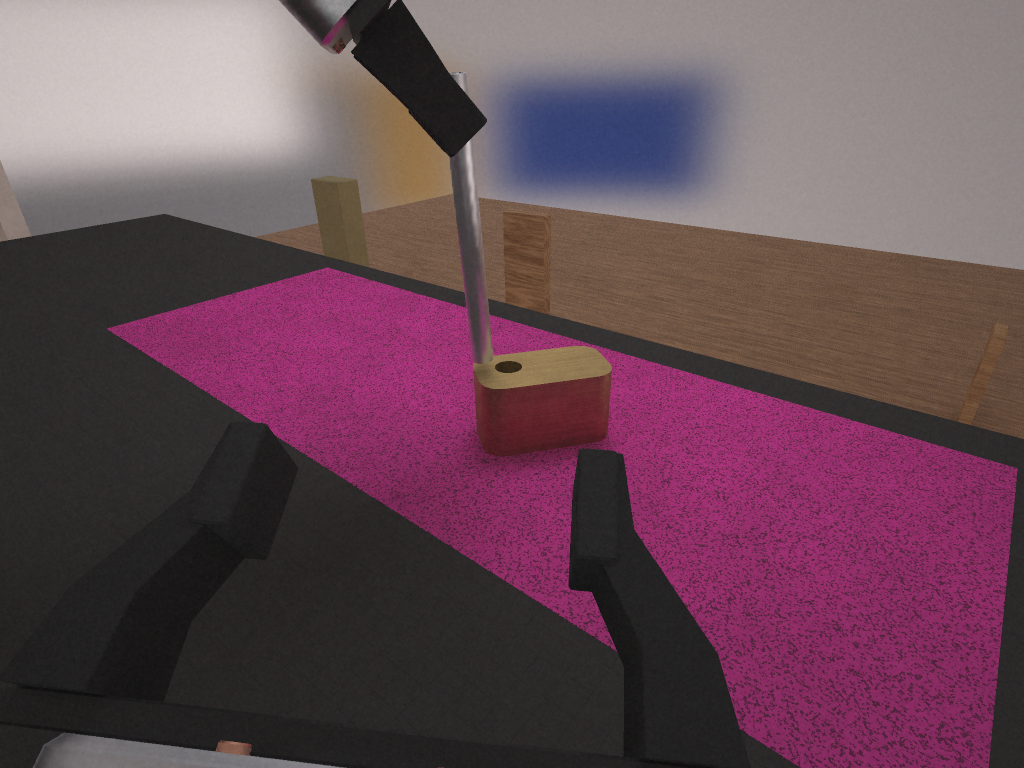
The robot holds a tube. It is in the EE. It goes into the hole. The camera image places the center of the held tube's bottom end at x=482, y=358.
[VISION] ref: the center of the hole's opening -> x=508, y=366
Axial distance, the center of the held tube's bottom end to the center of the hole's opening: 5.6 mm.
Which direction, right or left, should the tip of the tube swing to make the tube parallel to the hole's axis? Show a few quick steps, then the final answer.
Tip at x=482, y=358
50 mm back along its center line: x=473, y=272
If it were straight, that would be at x=478, y=270
The difference has a component of 4.8 px left
At about 1.96 px/mm, that's 4.8 / 1.96 = 2.4 mm
Its upper end leans asin(2.4 / 50) = 3° that way, so its tip points right
Final answer: left

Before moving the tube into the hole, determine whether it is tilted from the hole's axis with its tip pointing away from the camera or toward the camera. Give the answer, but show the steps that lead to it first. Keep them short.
If it were straight, the tube would be seen about 65° from end-on
It's seen about 62° from end-on
Its upper end leans 65 - 62 = 3° toward the camera, so its tip points away from the camera
Final answer: away

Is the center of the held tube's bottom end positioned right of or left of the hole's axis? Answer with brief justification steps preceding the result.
Tip at x=482, y=358, hole at x=508, y=366
Gap along the axis ≈ 5.6 mm
Pushed straight in, it lands at x=483, y=367
Its miss has a component of 25.0 px left
Scale that way ≈ 1.79 px/mm
Offset = 25.0 / 1.79 = 14.0 mm
Final answer: left
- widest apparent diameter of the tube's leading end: 21 px
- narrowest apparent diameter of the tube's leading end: 10 px
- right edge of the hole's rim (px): x=522, y=366
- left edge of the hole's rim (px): x=494, y=367
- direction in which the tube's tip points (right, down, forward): [0.07, 0.85, 0.51]
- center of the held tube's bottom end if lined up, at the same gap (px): x=508, y=357
